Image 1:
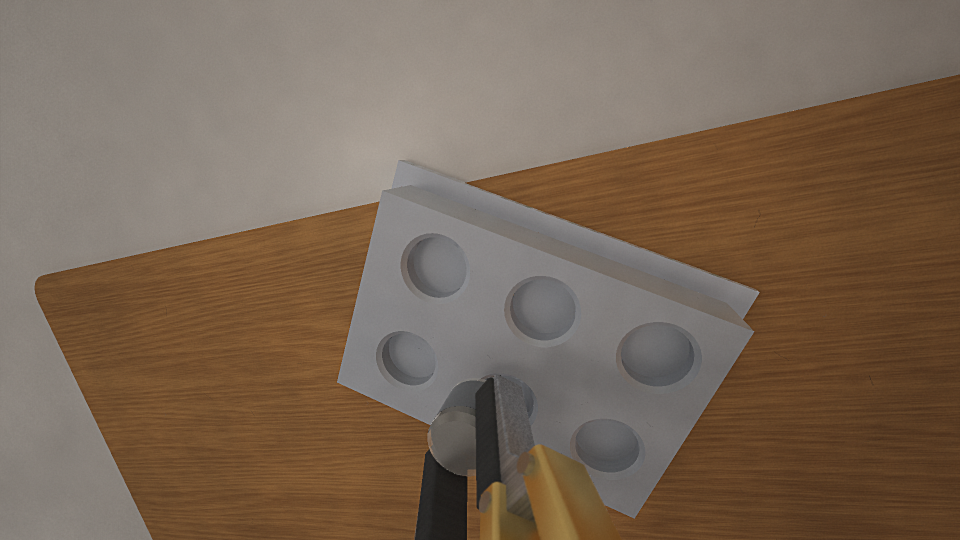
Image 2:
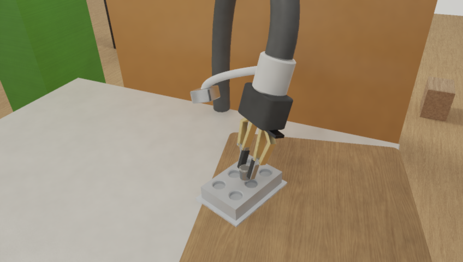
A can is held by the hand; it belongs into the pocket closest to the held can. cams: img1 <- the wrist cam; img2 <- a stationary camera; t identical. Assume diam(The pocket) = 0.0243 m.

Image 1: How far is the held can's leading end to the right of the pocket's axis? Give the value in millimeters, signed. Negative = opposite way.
-8.4

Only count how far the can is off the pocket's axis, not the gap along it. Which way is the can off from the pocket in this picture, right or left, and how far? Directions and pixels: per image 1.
Left, 8.4 mm

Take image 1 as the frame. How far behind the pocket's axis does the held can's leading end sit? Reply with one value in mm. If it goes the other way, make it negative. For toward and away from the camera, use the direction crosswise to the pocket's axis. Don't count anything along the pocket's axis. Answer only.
-6.3

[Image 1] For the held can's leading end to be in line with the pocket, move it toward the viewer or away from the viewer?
away

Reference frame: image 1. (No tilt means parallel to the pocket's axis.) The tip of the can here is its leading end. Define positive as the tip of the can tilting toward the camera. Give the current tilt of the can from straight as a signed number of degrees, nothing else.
-2.4
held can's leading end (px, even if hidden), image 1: [479, 404]
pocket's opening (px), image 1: [503, 404]
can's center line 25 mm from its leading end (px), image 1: [461, 446]
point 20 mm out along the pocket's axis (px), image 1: [493, 436]
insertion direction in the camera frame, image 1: [0.25, -0.28, 0.93]
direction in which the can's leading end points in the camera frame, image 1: [0.25, -0.23, 0.94]
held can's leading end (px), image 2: [245, 178]
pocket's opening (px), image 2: [251, 183]
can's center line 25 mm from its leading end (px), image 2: [245, 167]
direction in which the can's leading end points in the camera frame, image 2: [0.07, 0.84, 0.53]
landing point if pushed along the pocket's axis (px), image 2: [245, 183]
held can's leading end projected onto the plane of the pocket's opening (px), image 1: [487, 384]
